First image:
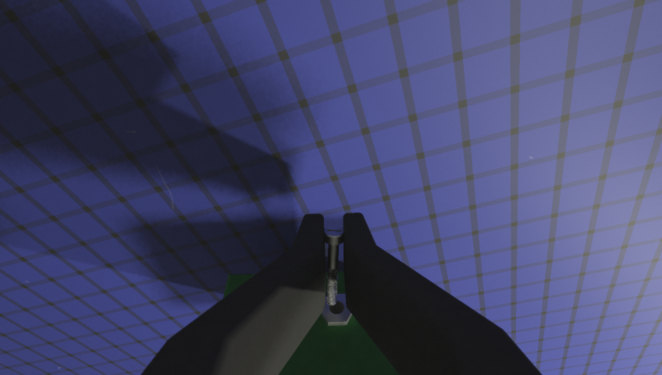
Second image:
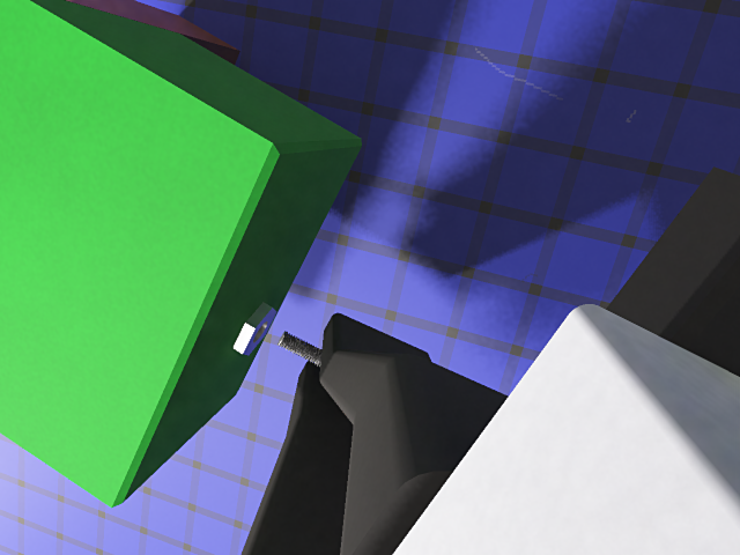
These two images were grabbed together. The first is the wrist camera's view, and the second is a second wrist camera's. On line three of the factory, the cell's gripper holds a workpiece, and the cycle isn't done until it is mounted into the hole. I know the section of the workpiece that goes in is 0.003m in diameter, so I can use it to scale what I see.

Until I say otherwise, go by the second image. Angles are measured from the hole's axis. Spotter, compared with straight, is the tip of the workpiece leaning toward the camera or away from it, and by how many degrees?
Toward the camera, 15°
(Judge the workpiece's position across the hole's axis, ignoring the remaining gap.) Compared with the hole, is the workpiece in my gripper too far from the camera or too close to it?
It's too close to the camera.
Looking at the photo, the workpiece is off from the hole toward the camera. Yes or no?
Yes
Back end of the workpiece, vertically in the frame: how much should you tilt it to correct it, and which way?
5°, down
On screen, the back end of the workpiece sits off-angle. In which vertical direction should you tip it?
Down
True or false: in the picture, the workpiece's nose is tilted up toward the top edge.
False
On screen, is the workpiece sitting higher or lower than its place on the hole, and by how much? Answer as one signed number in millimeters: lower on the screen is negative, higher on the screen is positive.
+1.0 mm
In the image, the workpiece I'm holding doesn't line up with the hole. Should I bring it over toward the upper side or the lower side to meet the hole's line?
lower
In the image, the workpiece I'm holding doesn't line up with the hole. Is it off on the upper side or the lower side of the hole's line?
upper
